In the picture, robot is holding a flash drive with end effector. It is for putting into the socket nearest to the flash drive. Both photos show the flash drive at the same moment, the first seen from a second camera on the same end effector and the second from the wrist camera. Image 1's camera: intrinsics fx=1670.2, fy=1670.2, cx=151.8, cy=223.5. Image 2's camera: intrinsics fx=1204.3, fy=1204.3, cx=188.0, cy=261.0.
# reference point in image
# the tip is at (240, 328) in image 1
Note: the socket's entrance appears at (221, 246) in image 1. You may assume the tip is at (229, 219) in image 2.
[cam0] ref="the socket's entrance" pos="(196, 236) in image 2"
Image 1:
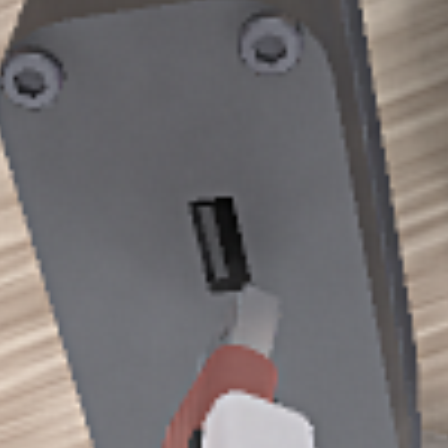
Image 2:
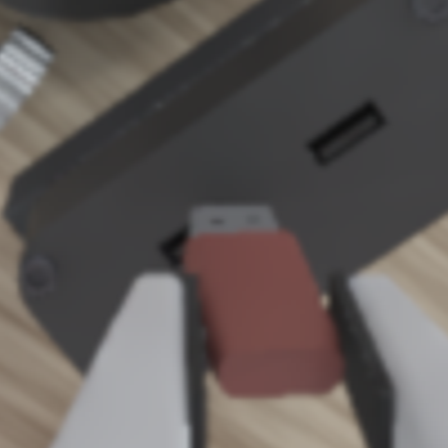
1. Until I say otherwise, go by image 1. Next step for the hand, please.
Swing the flash drive's rear end 5° to the right, pivoting on its tip. Twist it 36° anticlockwise, as seen from its rear end. Shift the flash drive 3.1 mm to the left and 6.0 mm toward the viewer. Then slide it straight in.
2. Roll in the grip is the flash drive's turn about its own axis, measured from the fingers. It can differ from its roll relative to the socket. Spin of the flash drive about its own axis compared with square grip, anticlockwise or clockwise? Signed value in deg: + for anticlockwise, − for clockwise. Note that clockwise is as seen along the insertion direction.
0
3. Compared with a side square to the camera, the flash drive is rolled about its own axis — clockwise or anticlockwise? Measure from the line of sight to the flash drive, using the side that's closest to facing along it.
Clockwise
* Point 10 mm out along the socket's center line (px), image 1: (214, 299)
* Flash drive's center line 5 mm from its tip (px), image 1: (233, 357)
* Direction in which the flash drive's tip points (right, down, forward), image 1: [0.20, -0.55, 0.81]
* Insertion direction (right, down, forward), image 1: [0.10, -0.55, 0.83]
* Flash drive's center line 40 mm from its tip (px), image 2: (273, 349)
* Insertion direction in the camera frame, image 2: [-0.05, -0.35, 0.93]
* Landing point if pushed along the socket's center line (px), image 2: (226, 205)
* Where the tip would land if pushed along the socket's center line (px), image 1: (244, 293)
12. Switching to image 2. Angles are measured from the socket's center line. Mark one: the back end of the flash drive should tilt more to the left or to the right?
left
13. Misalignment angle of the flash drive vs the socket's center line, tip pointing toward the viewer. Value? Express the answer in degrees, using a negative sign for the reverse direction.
+5
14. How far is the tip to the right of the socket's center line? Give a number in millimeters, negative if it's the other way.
+5.5
